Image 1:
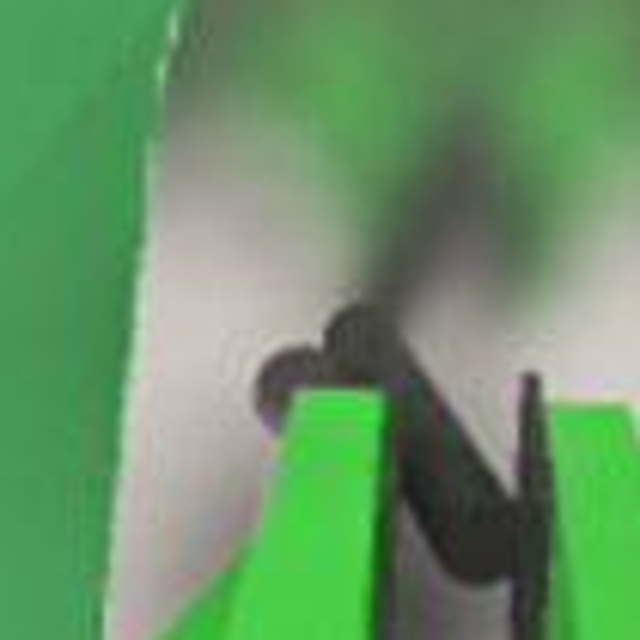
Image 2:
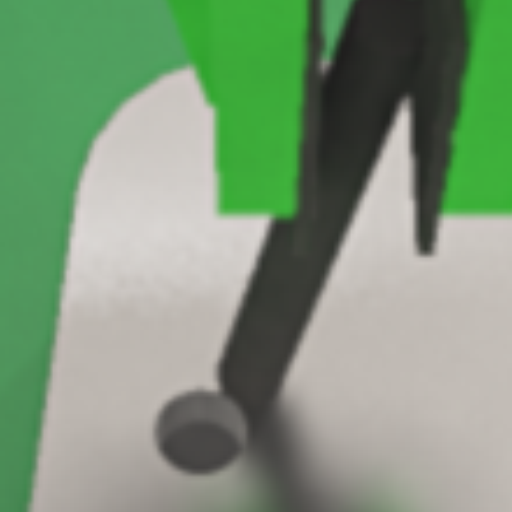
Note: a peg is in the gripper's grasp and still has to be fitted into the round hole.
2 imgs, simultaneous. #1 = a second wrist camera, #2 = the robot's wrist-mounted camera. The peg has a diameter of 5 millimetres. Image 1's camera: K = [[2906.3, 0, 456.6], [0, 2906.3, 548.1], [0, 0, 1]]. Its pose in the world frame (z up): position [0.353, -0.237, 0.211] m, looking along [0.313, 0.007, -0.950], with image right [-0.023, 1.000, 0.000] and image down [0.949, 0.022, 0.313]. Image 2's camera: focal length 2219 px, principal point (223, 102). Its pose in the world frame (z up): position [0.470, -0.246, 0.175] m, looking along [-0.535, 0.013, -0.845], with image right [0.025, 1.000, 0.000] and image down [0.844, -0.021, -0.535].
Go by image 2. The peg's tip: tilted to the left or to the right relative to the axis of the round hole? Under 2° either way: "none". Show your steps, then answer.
Tip at (248, 378)
30 mm back along its center line: (333, 163)
If it were straight, that would be at (253, 170)
The difference has a component of 81.0 px to the right
At about 16.05 px/mm, that's 81.0 / 16.05 = 5.0 mm
Its rear end leans asin(5.0 / 30) = 10° that way, so its tip points to the left
Answer: left
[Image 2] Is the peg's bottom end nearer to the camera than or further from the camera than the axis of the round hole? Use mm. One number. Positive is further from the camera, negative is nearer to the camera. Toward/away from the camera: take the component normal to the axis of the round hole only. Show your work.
Image 2: tip at (248, 378), round hole at (200, 431)
Image 1: tip at (359, 339), round hole at (303, 394)
Let g be the gap along the axis, d the offset away from image 2's camera, and s the offset to the right in image 2
s ≈ 3.5 mm
In image 2 it looks 3.8 mm out along the axis: 0.41 g + 0.91 d - 0.02 s = 3.8
In image 1 it looks -4.2 mm out along the axis: 0.27 g - 0.95 d - 0.14 s = -4.2
Solving: g = 0.5 mm, d = 4.0 mm
Answer: 4.0
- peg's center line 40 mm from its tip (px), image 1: (463, 510)
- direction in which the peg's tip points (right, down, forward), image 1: [-0.17, -0.29, 0.94]
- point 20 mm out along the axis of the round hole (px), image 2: (197, 306)
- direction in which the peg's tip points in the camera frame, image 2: [-0.17, 0.55, 0.82]
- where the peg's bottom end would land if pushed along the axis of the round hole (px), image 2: (248, 381)
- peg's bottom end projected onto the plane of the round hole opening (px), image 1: (359, 337)
